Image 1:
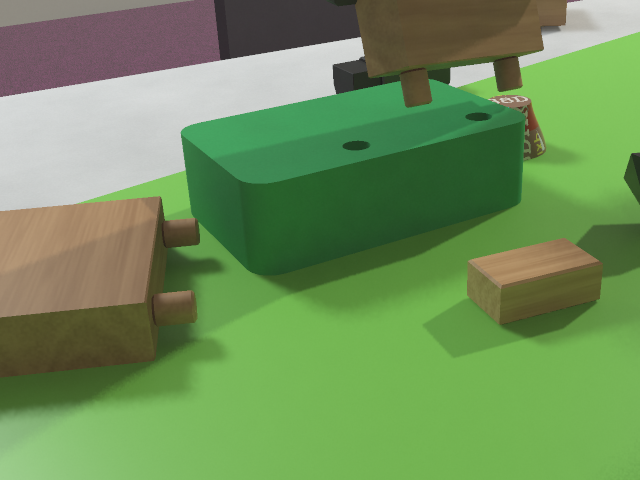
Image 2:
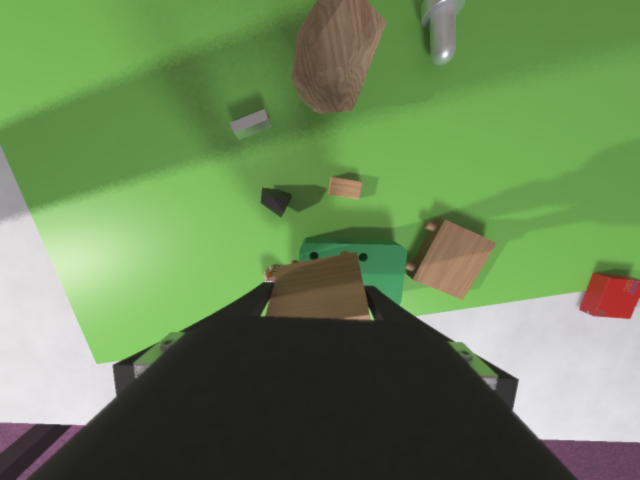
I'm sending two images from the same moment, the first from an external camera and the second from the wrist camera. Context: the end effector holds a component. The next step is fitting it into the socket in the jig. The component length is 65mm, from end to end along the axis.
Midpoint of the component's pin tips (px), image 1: (467, 97)
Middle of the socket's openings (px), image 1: (419, 130)
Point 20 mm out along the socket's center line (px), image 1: (419, 61)
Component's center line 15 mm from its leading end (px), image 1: (458, 45)
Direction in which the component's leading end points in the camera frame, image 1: [0.19, 0.98, 0.10]
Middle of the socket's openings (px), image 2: (338, 256)
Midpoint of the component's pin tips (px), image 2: (319, 258)
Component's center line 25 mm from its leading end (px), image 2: (318, 280)
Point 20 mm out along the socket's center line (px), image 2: (341, 264)
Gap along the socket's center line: 6.8 mm
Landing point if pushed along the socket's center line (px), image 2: (319, 256)
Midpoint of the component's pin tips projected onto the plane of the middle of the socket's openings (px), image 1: (466, 119)
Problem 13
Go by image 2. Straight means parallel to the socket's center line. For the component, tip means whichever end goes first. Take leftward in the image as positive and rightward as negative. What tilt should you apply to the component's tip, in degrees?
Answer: 7°
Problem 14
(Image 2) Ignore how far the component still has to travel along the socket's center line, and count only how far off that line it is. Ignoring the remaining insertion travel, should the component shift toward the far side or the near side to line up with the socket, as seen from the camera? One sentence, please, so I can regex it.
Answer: It should shift toward the far side.
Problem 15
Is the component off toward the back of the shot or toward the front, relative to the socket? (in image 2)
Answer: Toward the front
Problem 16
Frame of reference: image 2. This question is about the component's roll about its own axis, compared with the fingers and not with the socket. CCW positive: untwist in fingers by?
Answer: -16°
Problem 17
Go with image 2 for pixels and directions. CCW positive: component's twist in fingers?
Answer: +16°
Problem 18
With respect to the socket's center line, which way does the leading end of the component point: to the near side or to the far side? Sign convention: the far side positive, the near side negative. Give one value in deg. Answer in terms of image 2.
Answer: -20
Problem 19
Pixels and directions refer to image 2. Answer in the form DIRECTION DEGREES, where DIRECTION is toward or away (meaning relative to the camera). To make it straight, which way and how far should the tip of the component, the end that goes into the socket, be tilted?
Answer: away 20
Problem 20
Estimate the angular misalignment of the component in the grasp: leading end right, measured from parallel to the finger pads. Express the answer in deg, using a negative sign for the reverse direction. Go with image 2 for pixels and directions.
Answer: 0
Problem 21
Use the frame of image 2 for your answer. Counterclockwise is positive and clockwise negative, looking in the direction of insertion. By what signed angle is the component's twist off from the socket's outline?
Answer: +16°
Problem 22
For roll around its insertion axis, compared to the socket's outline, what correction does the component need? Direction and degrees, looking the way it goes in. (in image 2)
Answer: Clockwise 16°
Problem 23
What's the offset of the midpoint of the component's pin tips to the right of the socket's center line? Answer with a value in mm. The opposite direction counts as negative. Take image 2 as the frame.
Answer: -15.8
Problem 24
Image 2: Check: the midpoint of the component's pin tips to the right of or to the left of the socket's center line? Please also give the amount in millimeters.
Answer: 15.8 mm left
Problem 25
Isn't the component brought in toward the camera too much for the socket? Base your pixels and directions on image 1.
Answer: No
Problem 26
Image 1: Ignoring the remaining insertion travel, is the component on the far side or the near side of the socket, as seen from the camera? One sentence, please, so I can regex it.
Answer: It is on the far side.
